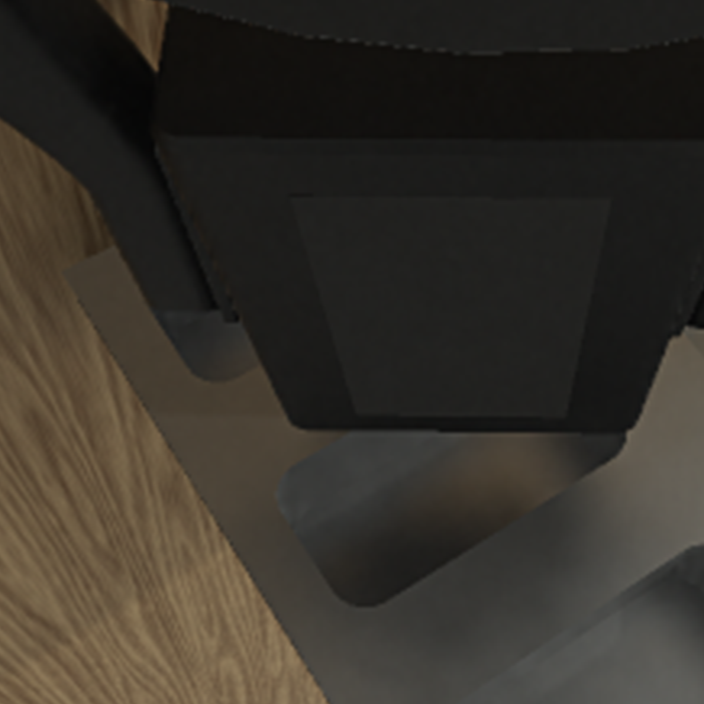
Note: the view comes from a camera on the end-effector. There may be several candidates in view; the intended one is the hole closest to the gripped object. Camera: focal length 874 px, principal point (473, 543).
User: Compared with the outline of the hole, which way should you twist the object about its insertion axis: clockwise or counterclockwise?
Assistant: Twist it counterclockwise.
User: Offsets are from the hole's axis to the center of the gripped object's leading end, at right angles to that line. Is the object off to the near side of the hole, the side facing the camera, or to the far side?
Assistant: far
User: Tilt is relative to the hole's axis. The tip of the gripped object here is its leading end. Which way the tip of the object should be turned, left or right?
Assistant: It should be turned to the left.
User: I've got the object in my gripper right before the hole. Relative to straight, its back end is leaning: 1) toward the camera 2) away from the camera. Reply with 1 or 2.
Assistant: 1
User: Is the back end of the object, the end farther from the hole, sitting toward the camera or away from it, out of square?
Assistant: Toward the camera
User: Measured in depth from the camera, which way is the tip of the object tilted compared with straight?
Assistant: Away from the camera
